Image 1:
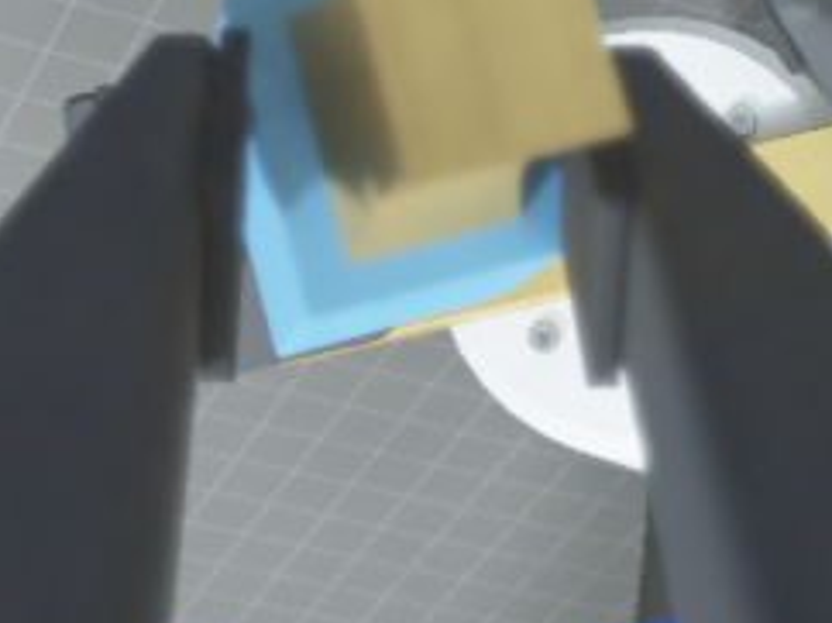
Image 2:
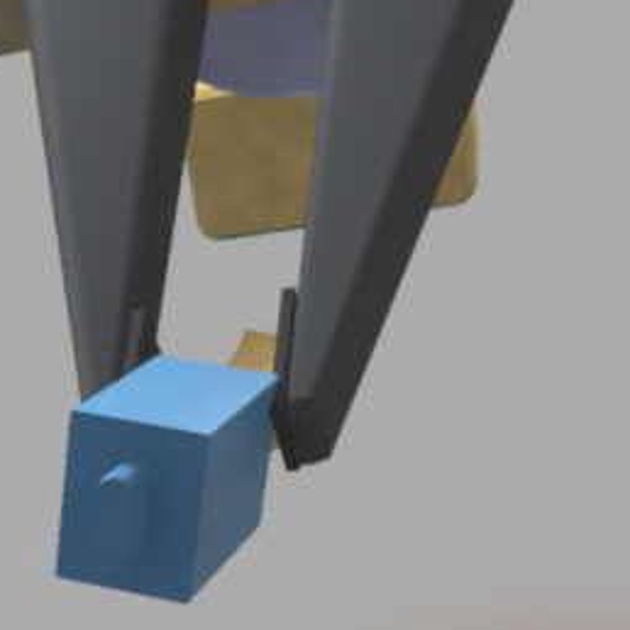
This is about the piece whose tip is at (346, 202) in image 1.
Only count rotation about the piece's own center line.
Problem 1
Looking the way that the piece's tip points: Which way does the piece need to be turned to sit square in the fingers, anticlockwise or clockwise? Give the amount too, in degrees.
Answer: Clockwise, 16 degrees
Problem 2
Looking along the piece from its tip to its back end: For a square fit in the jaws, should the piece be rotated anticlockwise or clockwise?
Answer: Anticlockwise
